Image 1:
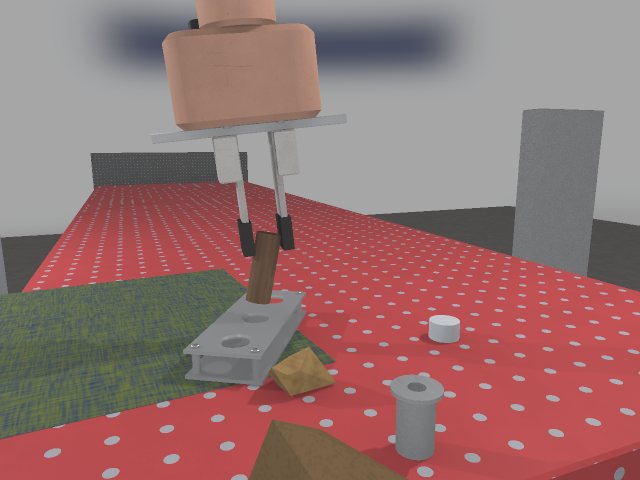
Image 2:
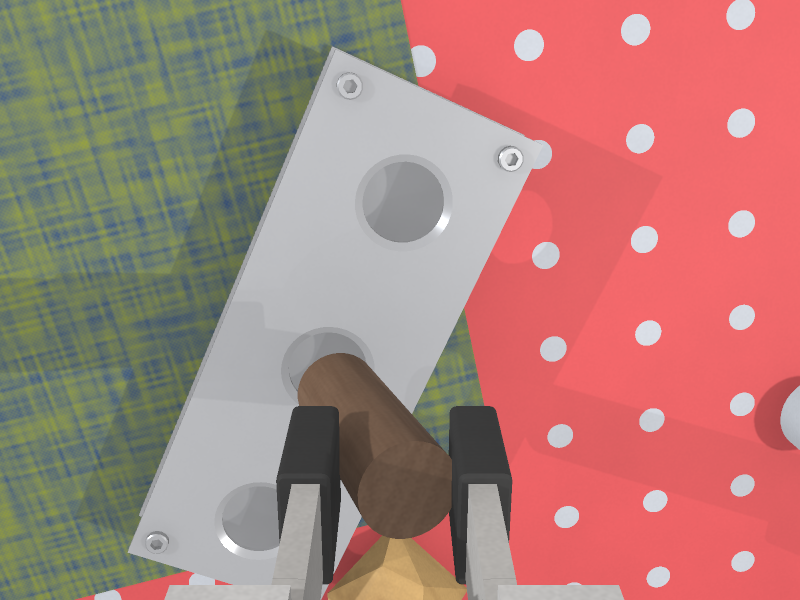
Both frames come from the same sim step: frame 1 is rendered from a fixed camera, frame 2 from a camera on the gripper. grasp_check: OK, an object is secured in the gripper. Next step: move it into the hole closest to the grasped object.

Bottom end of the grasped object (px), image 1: [257, 300]
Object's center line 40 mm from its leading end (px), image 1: [267, 245]
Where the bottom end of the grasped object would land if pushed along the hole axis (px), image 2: [334, 370]
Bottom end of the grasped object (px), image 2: [337, 391]
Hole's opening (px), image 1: [256, 317]
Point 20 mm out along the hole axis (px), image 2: [331, 407]
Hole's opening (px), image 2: [328, 370]
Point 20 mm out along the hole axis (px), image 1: [255, 290]
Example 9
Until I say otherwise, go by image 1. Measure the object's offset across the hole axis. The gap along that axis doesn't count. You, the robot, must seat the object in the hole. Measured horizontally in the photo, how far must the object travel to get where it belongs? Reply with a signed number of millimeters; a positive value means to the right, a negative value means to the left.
-1.6 mm
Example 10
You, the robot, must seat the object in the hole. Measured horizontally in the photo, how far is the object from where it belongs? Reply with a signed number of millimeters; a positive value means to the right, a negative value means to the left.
+1.6 mm
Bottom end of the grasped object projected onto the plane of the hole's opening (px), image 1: [258, 317]
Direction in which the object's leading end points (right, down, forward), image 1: [-0.17, 0.98, 0.08]
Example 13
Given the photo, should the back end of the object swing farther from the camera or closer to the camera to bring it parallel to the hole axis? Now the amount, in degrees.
Closer, 5°
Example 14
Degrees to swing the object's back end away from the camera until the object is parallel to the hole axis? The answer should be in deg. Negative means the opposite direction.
-5
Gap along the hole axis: 12.2 mm
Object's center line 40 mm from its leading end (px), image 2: [392, 467]
